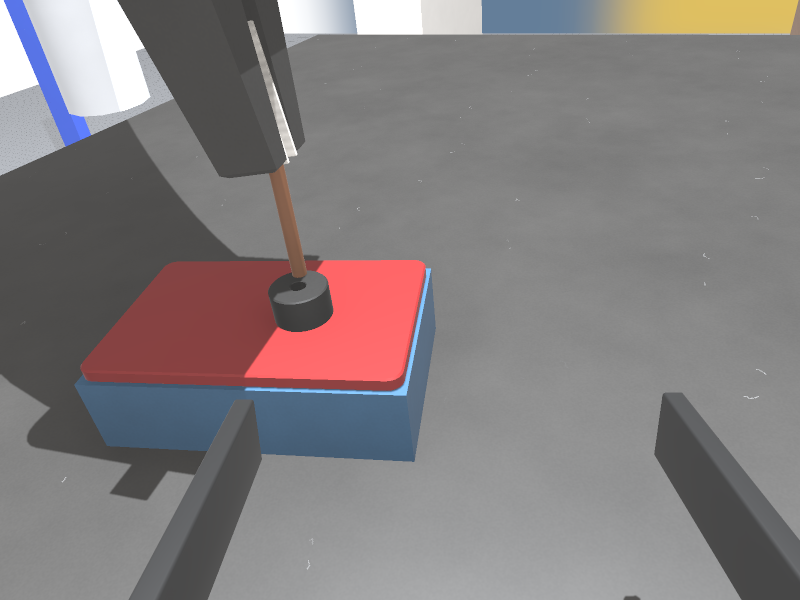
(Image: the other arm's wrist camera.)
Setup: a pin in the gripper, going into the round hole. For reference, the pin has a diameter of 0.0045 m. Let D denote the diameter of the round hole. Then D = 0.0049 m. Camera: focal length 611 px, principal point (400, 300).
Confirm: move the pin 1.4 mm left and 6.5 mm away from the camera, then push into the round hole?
No. That move goes the wrong way. Shift the pin 1.4 mm left and 6.5 mm towards the camera. Then push it straight in.
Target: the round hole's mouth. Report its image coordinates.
(297, 285)
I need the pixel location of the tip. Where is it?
(299, 273)
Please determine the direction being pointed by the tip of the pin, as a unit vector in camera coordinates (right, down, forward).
[0.10, 0.82, 0.57]
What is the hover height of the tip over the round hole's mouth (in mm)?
0.2 mm
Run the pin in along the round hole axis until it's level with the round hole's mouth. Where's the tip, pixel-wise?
(299, 274)
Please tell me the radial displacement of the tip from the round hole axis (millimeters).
6.6 mm
